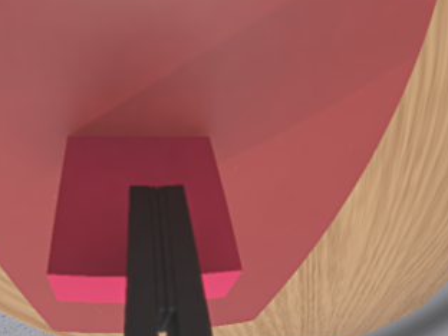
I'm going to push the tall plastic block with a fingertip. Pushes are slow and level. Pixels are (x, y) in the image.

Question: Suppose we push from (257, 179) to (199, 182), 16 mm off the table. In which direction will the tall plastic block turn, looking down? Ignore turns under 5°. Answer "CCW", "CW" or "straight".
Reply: straight
